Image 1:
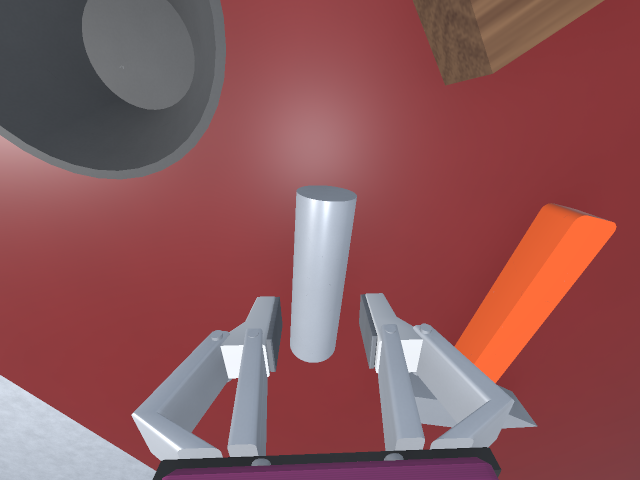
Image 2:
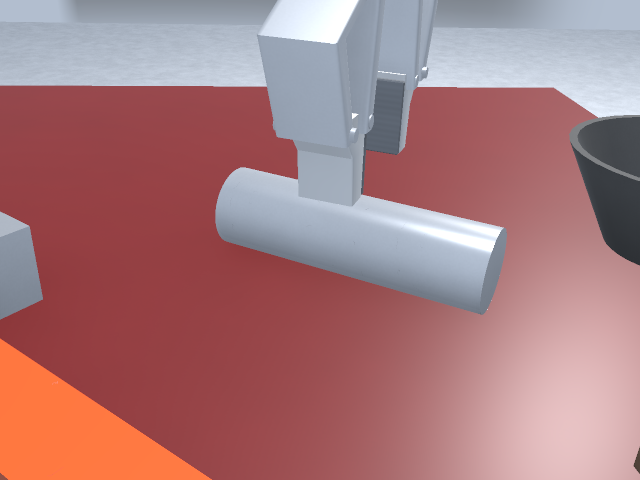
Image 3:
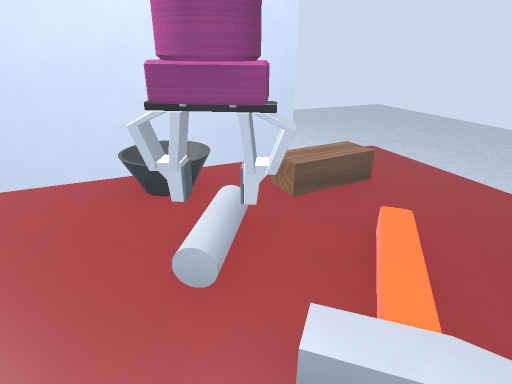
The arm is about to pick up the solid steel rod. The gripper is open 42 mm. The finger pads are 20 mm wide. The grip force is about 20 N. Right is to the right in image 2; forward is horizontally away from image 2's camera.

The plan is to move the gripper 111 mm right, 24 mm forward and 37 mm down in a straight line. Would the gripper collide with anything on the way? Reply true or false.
true
